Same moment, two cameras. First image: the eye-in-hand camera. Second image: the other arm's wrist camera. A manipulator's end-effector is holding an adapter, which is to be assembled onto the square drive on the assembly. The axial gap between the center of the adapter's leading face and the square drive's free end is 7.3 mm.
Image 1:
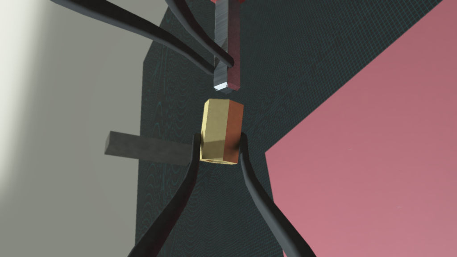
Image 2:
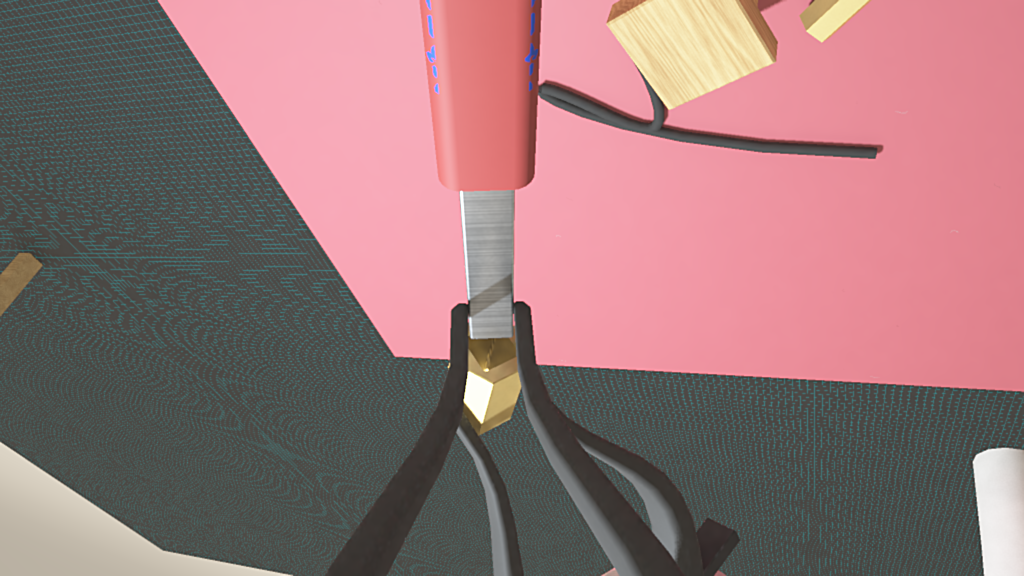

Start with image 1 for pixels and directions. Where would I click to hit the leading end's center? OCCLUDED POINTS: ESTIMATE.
(224, 103)
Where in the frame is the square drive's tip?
(226, 90)
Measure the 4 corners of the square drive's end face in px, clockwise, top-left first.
(215, 90), (227, 85), (238, 90), (226, 94)
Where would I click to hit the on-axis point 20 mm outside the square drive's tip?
(226, 130)
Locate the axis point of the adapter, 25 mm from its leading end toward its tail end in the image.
(218, 155)
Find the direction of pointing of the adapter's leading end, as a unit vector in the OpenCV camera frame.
[0.11, -0.98, 0.18]
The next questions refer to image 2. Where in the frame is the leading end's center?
(491, 346)
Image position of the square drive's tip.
(491, 323)
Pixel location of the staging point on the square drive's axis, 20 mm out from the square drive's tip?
(492, 367)
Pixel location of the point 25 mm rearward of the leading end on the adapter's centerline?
(478, 396)
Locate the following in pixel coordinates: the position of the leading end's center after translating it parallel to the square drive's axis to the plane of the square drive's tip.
(490, 330)
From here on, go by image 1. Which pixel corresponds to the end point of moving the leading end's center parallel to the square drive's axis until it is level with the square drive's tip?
(224, 89)
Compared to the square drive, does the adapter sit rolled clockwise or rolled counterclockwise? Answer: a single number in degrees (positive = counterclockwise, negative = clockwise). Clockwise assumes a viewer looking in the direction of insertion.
-30
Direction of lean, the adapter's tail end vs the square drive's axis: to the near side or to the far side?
far side
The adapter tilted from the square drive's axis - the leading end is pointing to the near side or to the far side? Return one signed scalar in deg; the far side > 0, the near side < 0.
-6
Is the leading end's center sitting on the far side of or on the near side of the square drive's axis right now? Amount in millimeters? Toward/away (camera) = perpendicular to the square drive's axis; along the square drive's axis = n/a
near side, 1.1 mm
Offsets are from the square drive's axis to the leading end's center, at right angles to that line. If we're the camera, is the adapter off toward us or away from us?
toward us
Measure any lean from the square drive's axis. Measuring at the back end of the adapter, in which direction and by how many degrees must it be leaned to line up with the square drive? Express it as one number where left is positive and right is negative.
-6°
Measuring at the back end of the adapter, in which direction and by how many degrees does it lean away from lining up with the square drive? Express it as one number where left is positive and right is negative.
+6°
